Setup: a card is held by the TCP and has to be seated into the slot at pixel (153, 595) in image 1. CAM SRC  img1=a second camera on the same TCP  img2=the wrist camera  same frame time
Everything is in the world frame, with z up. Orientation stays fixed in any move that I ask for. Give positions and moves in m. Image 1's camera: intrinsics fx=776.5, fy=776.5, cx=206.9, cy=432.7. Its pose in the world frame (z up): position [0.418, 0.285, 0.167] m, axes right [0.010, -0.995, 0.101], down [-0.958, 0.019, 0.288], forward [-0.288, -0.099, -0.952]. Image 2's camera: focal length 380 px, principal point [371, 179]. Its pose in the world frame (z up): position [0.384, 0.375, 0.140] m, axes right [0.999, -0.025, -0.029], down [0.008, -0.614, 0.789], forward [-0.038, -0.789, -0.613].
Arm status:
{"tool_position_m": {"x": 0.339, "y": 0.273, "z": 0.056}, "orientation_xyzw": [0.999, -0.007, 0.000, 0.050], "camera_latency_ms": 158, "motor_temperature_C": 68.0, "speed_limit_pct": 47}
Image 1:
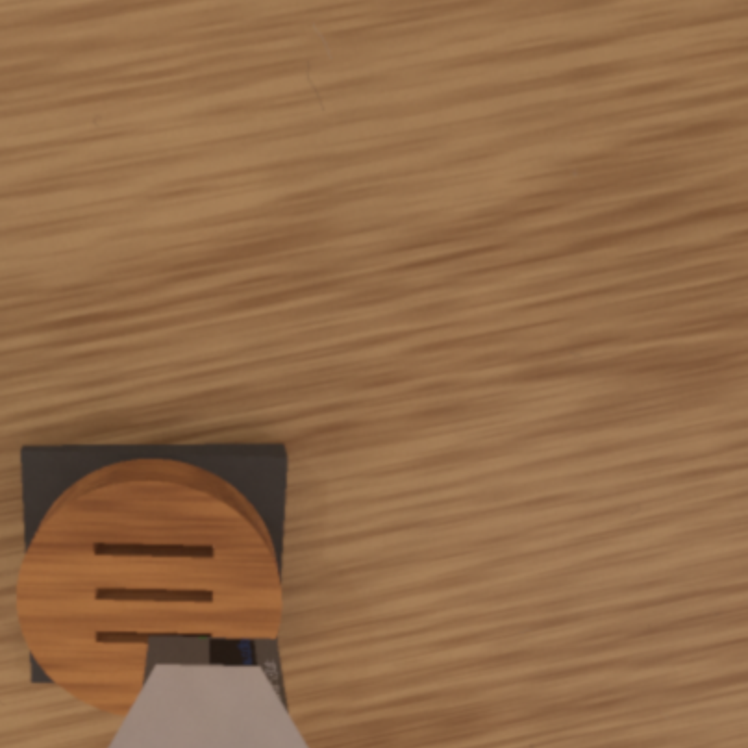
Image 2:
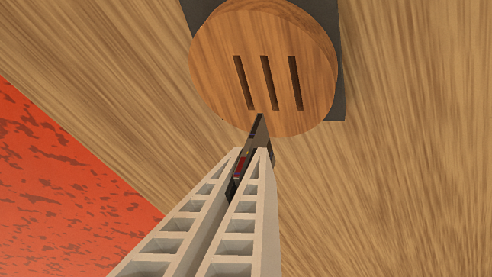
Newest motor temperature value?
68.0 C
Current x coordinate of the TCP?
0.339 m
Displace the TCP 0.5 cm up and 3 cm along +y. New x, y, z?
{"x": 0.339, "y": 0.303, "z": 0.061}
